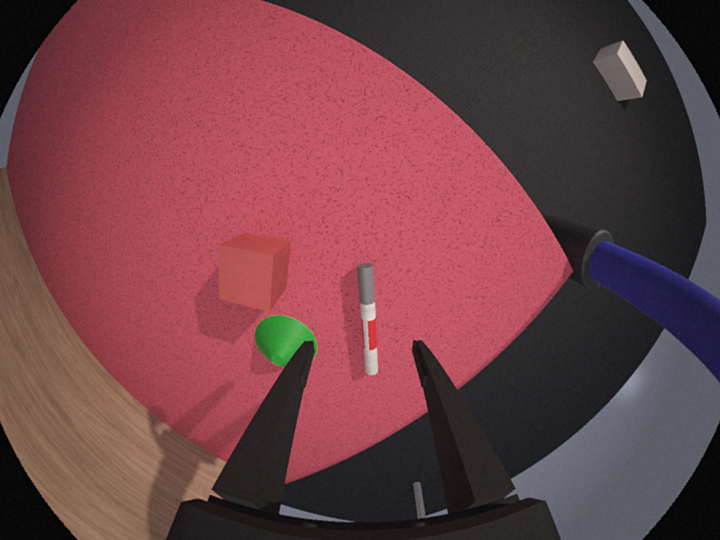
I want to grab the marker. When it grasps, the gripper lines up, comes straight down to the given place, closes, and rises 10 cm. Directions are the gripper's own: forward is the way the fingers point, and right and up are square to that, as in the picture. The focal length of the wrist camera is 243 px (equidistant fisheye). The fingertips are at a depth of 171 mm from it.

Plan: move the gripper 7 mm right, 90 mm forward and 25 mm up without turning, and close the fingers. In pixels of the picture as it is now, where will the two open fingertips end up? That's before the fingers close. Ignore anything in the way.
(334, 272) and (404, 272)

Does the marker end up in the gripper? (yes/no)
yes

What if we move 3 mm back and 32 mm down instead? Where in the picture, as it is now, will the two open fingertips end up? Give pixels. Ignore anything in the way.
(318, 379) and (408, 379)

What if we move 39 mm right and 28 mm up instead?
(367, 313) and (467, 310)
